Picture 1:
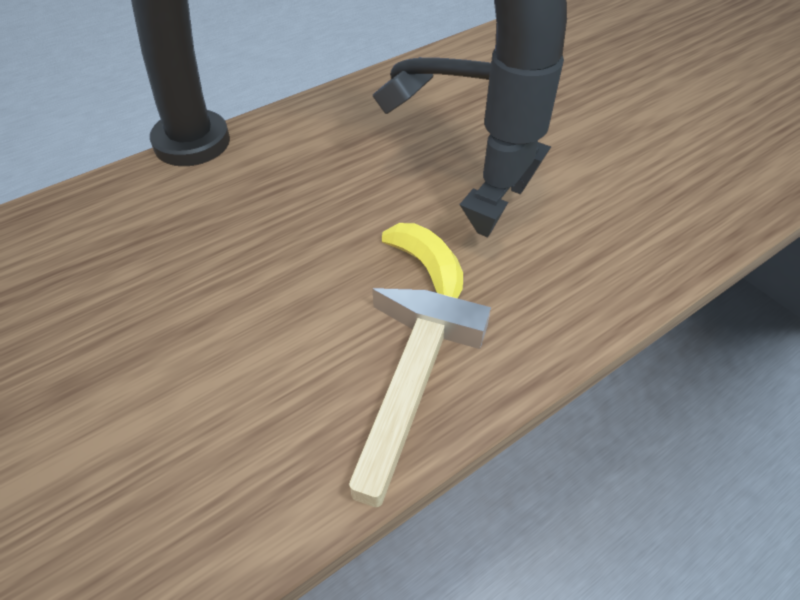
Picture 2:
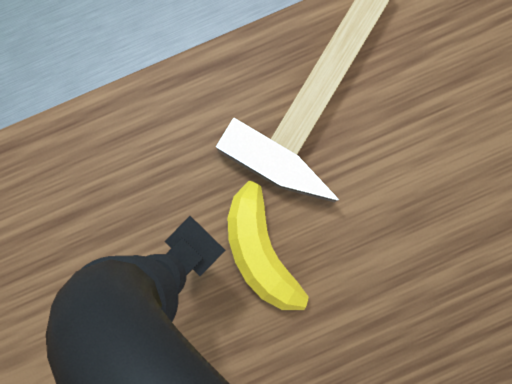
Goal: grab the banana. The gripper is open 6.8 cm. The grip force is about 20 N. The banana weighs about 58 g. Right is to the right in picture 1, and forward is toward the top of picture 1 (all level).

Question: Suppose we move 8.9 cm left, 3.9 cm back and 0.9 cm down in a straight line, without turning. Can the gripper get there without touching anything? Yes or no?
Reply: No
